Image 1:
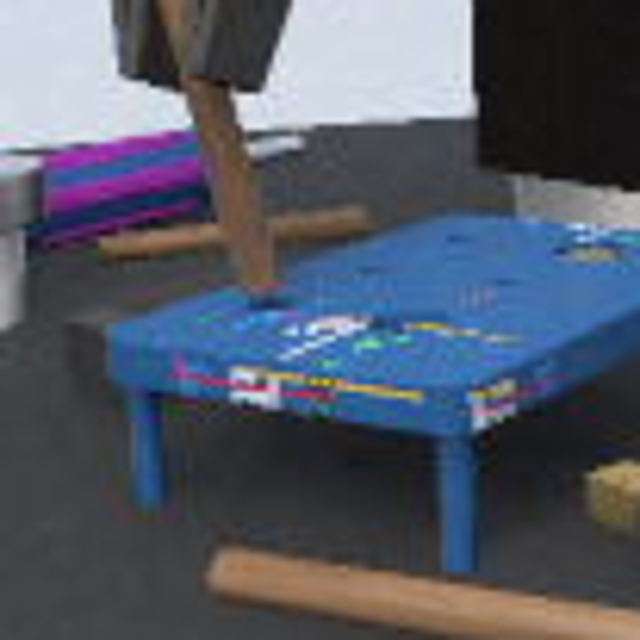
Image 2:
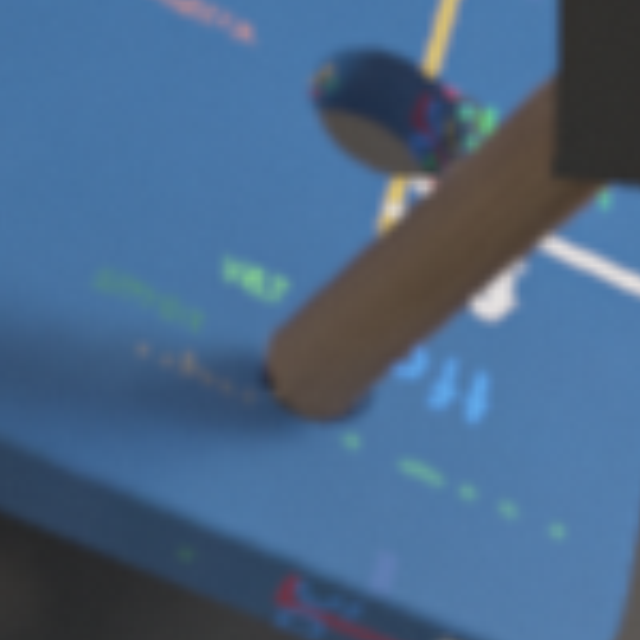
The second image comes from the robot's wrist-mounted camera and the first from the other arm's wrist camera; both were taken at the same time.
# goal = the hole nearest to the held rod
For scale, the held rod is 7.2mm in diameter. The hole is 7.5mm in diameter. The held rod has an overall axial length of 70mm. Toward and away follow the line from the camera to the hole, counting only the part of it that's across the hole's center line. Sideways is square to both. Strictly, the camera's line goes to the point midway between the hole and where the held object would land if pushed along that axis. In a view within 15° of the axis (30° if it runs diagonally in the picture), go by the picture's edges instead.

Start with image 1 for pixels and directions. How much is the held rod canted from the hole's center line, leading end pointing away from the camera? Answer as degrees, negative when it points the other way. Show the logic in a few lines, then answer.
If it were straight, the held rod would be seen about 77° from end-on
It's seen about 68° from end-on
Its upper end leans 77 - 68 = 9° towards the camera, so its leading end points away from the camera
Answer: 9
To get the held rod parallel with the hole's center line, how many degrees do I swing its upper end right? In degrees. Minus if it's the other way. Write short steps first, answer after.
Leading end at (261, 288)
30 mm back along its center line: (214, 115)
If it were straight, that would be at (247, 102)
The difference has a component of 33.5 px left
At about 6.46 px/mm, that's 33.5 / 6.46 = 5.2 mm
Its upper end leans asin(5.2 / 30) = 10° that way, so its leading end points right
Answer: 10
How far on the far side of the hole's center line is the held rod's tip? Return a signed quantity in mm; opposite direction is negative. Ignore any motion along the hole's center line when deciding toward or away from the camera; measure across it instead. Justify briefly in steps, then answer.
Image 1: leading end at (261, 288), hole at (271, 305)
Image 2: leading end at (304, 375), hole at (315, 373)
Let g be the gap along the axis, d the offset away from image 1's camera, and s the offset to the right in image 1
s ≈ -1.4 mm
In image 1 it looks 2.8 mm out along the axis: 0.97 g + 0.23 d = 2.8
In image 2 it looks -0.5 mm out along the axis: 0.69 g - 0.56 d + 0.45 s = -0.5
Solving: g = 2.3 mm, d = 2.6 mm
Answer: 2.6
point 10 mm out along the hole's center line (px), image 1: (266, 243)
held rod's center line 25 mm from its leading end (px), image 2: (532, 174)
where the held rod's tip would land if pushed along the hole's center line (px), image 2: (293, 395)
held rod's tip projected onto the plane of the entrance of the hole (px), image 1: (262, 302)
